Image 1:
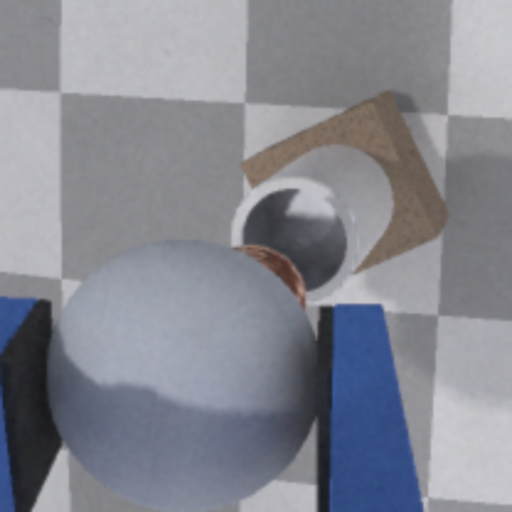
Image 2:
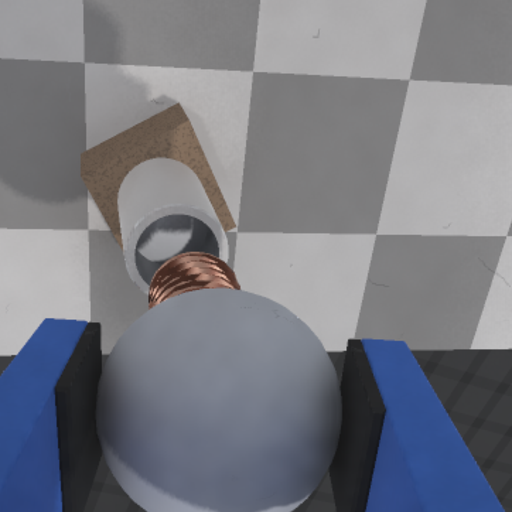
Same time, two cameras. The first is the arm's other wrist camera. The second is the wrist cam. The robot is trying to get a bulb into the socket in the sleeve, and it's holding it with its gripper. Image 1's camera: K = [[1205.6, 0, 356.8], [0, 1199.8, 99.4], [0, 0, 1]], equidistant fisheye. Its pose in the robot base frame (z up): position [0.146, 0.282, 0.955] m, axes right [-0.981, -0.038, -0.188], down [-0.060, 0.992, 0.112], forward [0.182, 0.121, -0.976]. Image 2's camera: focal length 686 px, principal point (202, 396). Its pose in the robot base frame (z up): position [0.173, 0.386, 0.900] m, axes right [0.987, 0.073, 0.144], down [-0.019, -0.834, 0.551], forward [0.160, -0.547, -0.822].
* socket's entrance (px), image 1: (294, 241)
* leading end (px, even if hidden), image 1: (254, 296)
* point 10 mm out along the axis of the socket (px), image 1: (279, 254)
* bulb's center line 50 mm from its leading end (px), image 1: (151, 411)
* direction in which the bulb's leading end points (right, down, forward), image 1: [0.15, -0.10, 0.98]
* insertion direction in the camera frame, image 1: [0.19, -0.11, 0.98]
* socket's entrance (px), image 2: (177, 255)
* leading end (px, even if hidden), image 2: (193, 293)
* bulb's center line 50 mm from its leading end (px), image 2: (231, 471)
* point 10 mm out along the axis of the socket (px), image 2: (182, 274)
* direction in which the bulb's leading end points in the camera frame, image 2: [-0.10, -0.56, 0.82]
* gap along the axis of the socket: 25 mm
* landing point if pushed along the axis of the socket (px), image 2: (177, 242)
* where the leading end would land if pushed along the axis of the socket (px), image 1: (293, 257)

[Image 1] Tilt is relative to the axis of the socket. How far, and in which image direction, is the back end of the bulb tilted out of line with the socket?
2° to the right

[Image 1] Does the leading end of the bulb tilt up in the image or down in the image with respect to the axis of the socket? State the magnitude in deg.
0°

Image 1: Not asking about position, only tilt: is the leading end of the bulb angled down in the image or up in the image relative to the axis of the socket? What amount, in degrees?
0°

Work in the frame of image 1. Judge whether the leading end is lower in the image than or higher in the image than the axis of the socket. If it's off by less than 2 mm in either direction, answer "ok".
lower

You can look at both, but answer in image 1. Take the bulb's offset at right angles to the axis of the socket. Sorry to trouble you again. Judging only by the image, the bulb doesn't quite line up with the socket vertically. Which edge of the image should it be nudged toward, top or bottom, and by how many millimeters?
Top, 3 mm
